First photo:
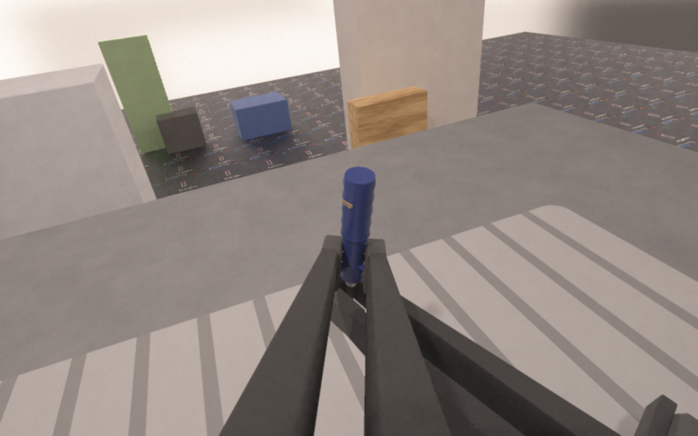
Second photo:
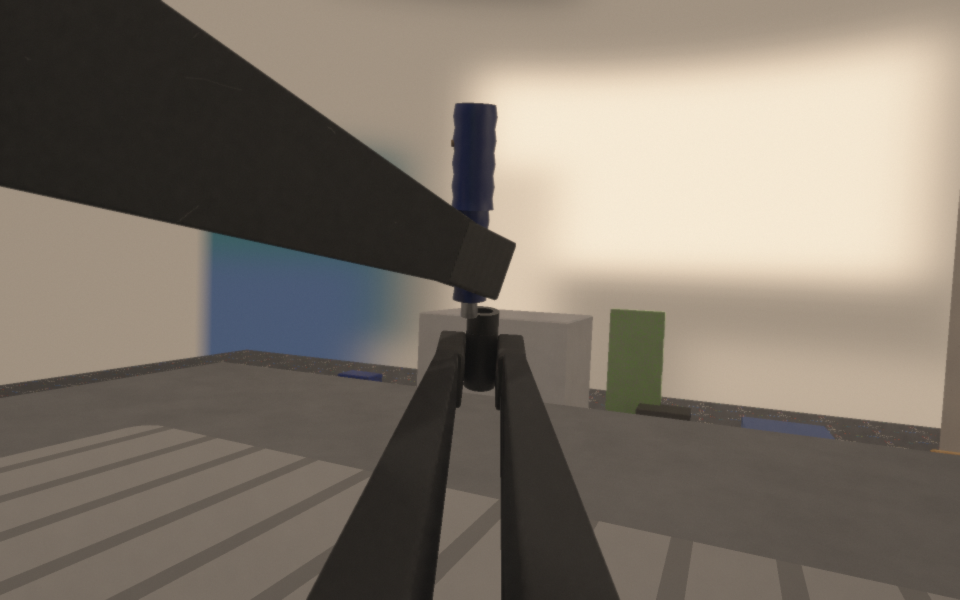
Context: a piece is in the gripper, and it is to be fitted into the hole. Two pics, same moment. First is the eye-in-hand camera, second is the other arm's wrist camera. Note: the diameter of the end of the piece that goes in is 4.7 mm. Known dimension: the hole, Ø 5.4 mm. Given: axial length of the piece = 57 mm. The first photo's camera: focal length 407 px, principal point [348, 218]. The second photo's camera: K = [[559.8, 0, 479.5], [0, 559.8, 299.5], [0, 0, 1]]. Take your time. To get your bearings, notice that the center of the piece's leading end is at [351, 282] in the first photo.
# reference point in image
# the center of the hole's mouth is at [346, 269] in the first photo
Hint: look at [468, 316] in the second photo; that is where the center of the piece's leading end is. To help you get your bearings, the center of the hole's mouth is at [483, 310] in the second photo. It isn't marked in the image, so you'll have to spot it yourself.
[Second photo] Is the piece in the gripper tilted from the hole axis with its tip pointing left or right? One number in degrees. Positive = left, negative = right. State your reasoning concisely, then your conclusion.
Tip at [468, 316]
50 mm back along its center line: [474, 133]
If it were straight, that would be at [478, 133]
The difference has a component of 3.2 px left
At about 3.83 px/mm, that's 3.2 / 3.83 = 0.8 mm
Its rear end leans asin(0.8 / 50) = 1° that way, so its tip points right
Answer: -1
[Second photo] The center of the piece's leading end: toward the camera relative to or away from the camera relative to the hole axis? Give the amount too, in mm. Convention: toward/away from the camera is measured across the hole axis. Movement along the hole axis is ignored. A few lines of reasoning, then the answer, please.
The second photo: tip at [468, 316], hole at [483, 310]
The first photo: tip at [351, 282], hole at [346, 269]
Let g be the gap along the axis, d the offset away from the second photo's camera, and s the offset to the right in the second photo
s ≈ -4.1 mm
In the second photo it looks -1.8 mm out along the axis: 0.96 g + 0.28 d = -1.8
In the first photo it looks 2.8 mm across the axis (right is positive): -0.76 d + 0.64 s = 2.8
Solving: g = 0.2 mm, d = -7.1 mm
Answer: 7.1 mm toward
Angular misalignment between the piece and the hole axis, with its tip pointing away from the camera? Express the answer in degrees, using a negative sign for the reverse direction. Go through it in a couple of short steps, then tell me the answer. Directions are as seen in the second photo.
If it were straight, the piece would be seen about 73° from end-on
It's seen about 74° from end-on
Its rear end leans 74 - 73 = 1° away from the camera, so its tip points toward the camera
Answer: -1
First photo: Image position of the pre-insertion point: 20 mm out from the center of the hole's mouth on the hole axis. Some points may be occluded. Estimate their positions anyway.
[349, 237]
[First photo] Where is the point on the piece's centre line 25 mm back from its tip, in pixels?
[354, 241]
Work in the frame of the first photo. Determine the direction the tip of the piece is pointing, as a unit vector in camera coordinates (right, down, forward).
[-0.05, 0.76, 0.65]
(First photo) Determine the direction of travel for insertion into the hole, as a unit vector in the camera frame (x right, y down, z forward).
[-0.08, 0.76, 0.65]
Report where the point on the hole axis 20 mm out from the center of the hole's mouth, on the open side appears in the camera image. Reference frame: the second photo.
[487, 244]
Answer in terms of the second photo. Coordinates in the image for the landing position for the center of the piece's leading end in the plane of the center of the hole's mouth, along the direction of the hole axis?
[468, 317]
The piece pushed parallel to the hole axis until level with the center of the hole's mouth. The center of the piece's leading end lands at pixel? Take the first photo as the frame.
[351, 283]
